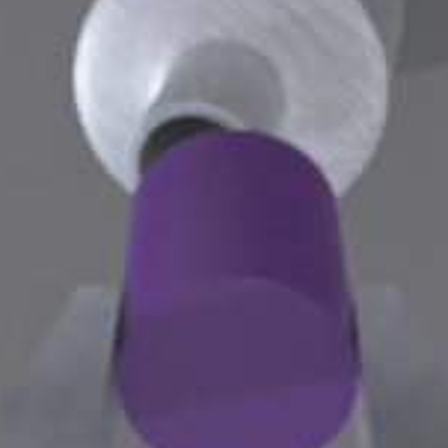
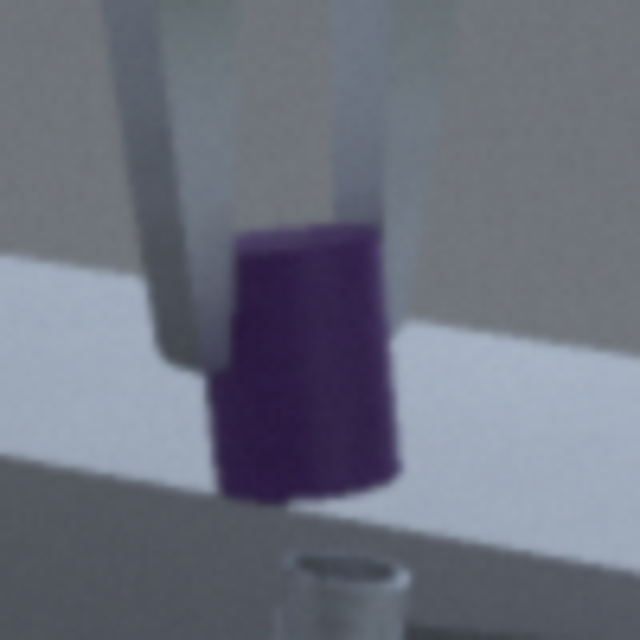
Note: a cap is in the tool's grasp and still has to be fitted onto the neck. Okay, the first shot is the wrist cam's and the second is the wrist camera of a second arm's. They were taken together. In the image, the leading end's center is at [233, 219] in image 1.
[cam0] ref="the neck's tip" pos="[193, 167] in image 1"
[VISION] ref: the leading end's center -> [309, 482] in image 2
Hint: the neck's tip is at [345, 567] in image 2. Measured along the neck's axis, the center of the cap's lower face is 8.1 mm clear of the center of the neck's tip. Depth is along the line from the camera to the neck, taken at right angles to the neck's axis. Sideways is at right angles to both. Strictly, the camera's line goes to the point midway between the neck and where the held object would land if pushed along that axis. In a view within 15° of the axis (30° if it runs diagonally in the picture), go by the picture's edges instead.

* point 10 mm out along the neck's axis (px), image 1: [173, 211]
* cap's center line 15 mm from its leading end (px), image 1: [236, 322]
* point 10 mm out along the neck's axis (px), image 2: [358, 462]
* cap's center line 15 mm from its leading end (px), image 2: [293, 318]
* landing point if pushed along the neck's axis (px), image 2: [299, 568]
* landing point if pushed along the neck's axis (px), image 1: [246, 183]
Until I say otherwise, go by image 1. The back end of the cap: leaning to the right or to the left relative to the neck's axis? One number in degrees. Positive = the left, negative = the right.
-11
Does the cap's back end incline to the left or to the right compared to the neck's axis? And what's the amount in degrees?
11° right
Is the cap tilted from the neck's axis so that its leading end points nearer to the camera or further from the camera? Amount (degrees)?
5° nearer
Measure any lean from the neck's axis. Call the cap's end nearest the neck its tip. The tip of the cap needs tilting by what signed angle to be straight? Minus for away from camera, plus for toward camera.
-5°
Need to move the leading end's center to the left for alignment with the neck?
yes
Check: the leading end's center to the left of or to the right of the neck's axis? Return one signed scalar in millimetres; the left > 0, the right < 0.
-4.7
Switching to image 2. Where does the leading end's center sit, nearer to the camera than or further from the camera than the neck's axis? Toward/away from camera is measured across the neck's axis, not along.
nearer
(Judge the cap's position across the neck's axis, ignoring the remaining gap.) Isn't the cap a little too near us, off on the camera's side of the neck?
Yes
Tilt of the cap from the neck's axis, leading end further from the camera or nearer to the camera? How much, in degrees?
0°
